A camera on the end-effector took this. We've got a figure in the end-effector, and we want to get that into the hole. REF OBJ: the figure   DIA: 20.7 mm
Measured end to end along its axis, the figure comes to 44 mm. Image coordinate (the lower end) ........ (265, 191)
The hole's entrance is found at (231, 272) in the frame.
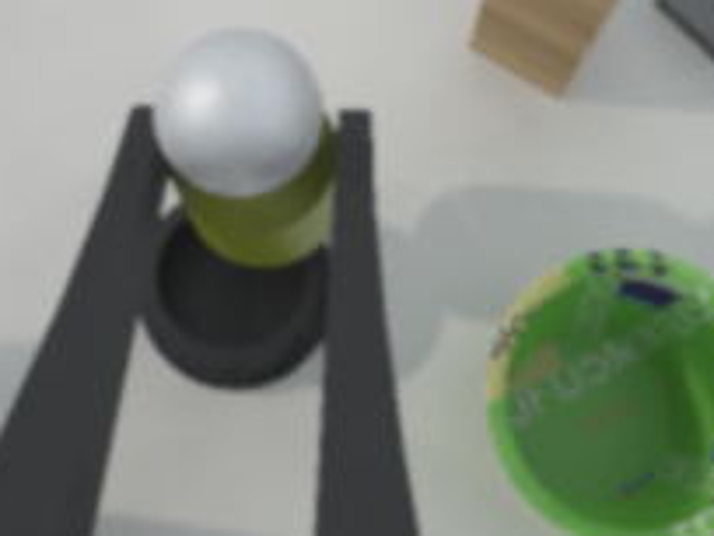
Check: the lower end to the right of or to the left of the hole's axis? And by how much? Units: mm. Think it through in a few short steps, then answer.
Lower end at (265, 191), hole at (231, 272)
Gap along the axis ≈ 10.6 mm
Pushed straight in, it lands at (269, 209)
Its miss has a component of 35.7 px to the right
Scale that way ≈ 7.1 px/mm
Offset = 35.7 / 7.1 = 5.0 mm
Final answer: 5.0 mm right

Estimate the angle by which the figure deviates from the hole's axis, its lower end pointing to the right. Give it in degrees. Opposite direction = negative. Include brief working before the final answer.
Lower end at (265, 191)
30 mm back along its center line: (243, 125)
If it were straight, that would be at (253, 128)
The difference has a component of 9.9 px to the left
At about 8.82 px/mm, that's 9.9 / 8.82 = 1.1 mm
Its rear end leans asin(1.1 / 30) = 2° that way, so its lower end points to the right
Final answer: +2

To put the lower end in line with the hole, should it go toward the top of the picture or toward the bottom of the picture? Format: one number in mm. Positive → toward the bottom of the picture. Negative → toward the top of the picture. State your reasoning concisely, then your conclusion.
Lower end at (265, 191), hole at (231, 272)
Gap along the axis ≈ 10.6 mm
Pushed straight in, it lands at (269, 209)
Its miss has a component of 63.5 px toward the top of the picture
Scale that way ≈ 7.0 px/mm
Offset = 63.5 / 7.0 = 9.1 mm
Final answer: +9.1
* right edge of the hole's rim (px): (306, 273)
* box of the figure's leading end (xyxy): [193, 122, 338, 263]
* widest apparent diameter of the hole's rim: 151 px
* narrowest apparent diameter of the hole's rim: 146 px
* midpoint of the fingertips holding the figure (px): (254, 131)
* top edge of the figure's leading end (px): (267, 122)
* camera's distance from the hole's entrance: 19.1 cm
